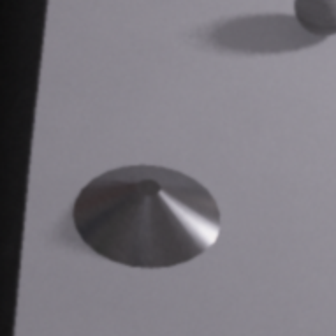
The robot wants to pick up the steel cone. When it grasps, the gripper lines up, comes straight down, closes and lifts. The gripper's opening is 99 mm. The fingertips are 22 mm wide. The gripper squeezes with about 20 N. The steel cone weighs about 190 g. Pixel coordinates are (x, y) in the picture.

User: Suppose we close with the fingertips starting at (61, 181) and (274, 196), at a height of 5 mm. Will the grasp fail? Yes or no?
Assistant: Yes
